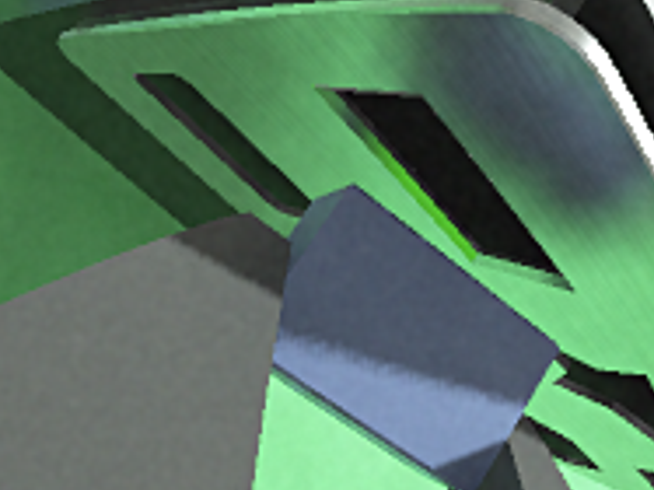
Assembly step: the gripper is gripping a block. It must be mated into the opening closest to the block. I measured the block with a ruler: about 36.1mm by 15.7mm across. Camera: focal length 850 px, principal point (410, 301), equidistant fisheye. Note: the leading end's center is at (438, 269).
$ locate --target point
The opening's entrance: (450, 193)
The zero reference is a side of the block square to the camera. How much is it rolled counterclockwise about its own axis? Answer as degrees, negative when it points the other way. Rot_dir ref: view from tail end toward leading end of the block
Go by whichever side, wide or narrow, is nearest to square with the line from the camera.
-19

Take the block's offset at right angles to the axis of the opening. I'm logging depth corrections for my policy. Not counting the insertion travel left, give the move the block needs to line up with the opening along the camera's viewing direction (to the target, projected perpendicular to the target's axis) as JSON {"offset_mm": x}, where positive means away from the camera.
{"offset_mm": -4}

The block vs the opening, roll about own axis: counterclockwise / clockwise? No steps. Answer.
Counterclockwise

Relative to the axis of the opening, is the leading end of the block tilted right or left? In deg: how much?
0°

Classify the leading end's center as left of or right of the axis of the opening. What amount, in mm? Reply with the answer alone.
Right, 4 mm

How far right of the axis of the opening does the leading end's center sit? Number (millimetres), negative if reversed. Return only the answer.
4
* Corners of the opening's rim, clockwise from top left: (328, 96), (418, 103), (560, 282), (474, 258)
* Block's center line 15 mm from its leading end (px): (378, 361)
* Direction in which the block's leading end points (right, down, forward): [0.53, -0.82, 0.22]
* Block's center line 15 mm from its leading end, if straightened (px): (378, 361)
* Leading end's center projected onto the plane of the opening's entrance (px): (470, 218)
